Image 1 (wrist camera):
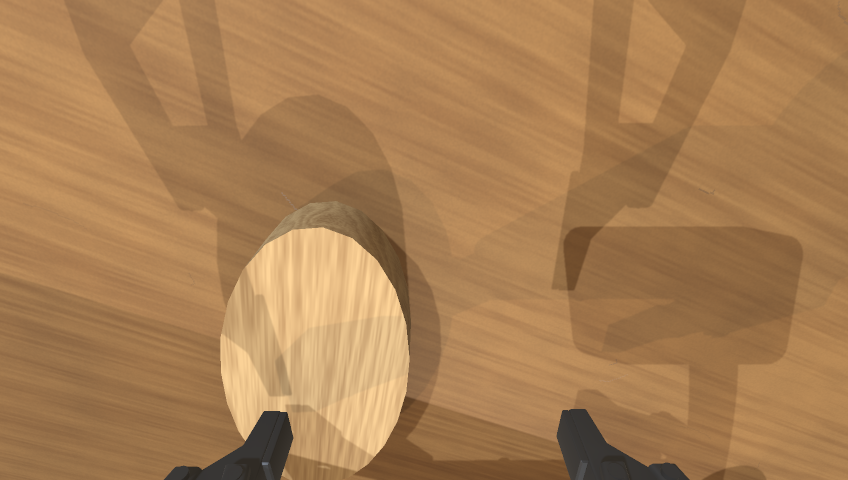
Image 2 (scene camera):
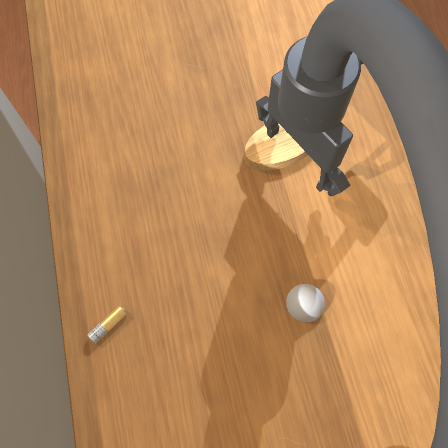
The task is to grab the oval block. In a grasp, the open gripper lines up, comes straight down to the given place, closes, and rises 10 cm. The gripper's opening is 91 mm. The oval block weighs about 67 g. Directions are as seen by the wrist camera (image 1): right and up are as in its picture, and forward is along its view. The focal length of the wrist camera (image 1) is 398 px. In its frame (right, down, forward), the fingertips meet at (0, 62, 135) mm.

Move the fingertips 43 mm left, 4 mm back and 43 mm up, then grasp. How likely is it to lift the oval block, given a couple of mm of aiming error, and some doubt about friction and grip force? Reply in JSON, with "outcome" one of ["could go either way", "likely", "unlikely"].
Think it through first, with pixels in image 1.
Open fingertips: (154, 300) and (431, 299)
Their height above the table: 10 mm
Way in: clear.
The fingers overlap it by 9 mm from their tips.
Width at the pads: 57 mm
Once gripped, the pads press on it about 10° from head-on.
Weight: about 67 g
Center of mass: (321, 361), 28 mm horizontally from the middle of where it's gripped
The pads can hold that.
Answer: {"outcome": "likely"}

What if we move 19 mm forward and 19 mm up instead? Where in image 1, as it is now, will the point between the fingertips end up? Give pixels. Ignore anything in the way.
(424, 352)
